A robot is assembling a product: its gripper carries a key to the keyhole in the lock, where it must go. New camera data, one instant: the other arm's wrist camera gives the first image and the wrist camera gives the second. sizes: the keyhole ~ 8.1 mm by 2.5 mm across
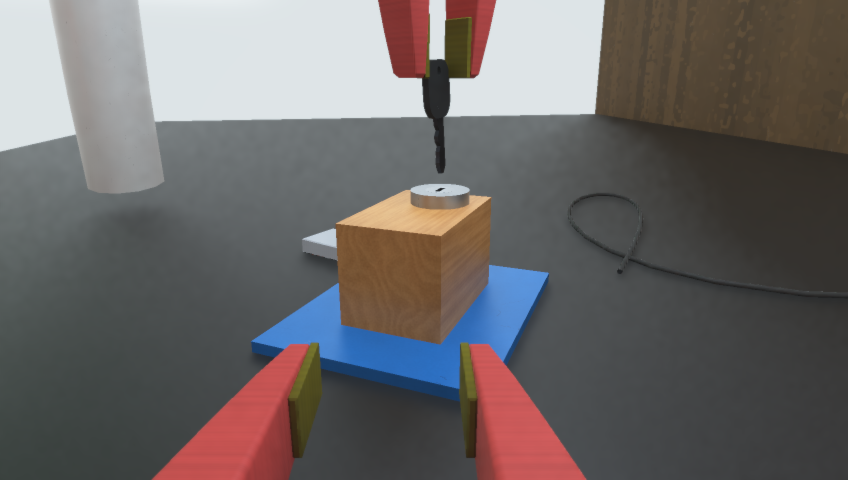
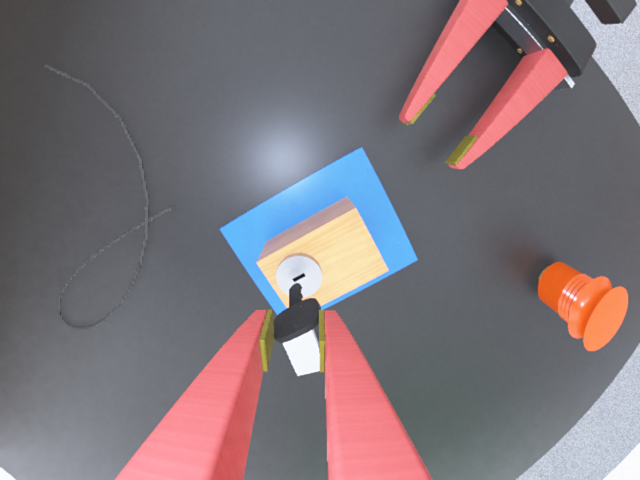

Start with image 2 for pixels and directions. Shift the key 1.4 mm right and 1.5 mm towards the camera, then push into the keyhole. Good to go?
No. Tilt the key's tail end 3° left, pivoting on its tip. Then make that move, and guide it straight in.

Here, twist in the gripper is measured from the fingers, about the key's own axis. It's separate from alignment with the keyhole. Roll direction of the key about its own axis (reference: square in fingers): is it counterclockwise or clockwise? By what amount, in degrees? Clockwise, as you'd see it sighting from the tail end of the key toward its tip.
Counterclockwise, 29°
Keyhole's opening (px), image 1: [440, 189]
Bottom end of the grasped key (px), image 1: [440, 172]
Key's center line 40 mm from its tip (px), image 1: [436, 82]
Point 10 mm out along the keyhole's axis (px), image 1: [440, 168]
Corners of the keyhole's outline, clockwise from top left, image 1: [434, 191], [440, 187], [445, 188], [439, 191]
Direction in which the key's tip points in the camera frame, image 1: [0.06, 0.95, 0.30]
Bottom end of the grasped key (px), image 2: [295, 284]
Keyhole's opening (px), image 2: [299, 277]
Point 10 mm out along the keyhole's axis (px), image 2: [298, 284]
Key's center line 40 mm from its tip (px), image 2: [296, 322]
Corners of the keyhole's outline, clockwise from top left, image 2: [292, 279], [303, 272], [305, 276], [294, 282]
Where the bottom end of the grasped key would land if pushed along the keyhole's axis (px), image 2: [296, 279]
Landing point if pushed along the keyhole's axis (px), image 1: [440, 188]

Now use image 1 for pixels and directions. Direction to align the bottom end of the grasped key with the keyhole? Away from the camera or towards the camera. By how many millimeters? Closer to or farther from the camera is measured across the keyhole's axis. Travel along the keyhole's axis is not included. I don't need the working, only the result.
Towards, 2.0 mm

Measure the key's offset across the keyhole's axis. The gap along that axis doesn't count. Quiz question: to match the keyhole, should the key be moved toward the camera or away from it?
Toward it
